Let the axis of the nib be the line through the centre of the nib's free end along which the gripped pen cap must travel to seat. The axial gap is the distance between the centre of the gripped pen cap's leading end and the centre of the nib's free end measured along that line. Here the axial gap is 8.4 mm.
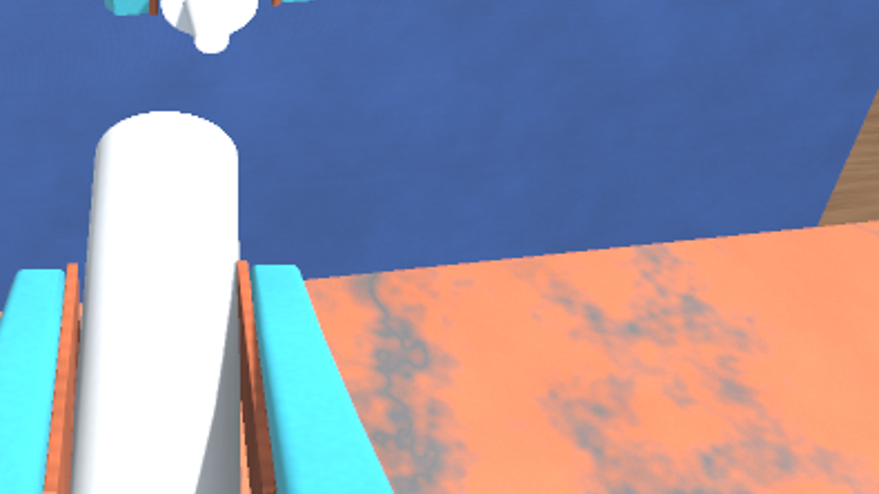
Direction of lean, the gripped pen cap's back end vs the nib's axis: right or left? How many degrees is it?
left, 2 degrees
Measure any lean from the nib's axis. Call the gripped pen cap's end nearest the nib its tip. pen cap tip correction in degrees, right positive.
-2
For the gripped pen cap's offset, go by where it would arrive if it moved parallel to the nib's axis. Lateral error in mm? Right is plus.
-5.3 mm
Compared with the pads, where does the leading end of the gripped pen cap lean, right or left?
right
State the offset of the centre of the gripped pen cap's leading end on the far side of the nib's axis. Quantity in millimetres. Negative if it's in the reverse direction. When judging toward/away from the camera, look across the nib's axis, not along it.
8.6
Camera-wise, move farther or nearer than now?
Nearer
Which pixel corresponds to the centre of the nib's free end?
[211, 41]
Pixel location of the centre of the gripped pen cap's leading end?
[166, 157]
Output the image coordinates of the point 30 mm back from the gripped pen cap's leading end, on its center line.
[156, 415]
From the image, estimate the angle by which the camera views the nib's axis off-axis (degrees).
46 degrees
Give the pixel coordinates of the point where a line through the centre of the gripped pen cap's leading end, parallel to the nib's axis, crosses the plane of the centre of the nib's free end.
[165, 97]
